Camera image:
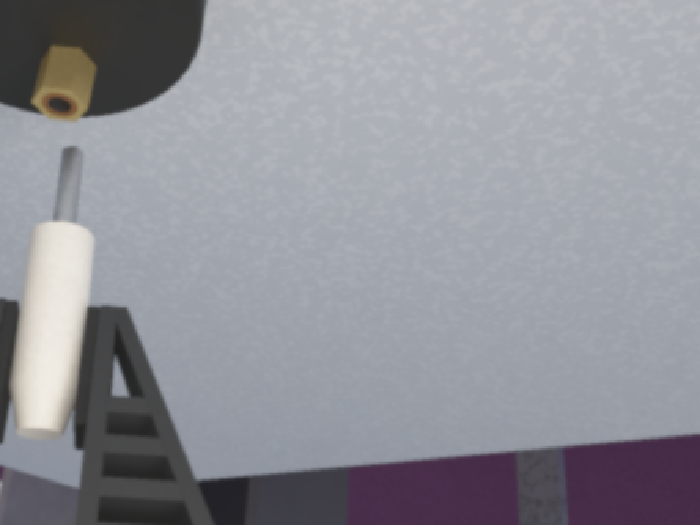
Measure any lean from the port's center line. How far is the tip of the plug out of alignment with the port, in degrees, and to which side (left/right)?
4.2 degrees, left
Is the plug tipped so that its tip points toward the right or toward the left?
Its tip points toward the left.
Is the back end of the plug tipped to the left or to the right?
right
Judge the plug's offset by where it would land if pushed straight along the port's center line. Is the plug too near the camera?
Yes
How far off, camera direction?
2.3 mm too close to the camera.
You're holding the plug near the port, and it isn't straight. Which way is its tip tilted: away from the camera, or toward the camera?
away
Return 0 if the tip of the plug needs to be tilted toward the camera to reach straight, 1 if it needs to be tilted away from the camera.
0
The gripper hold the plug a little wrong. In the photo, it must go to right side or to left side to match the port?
Left side
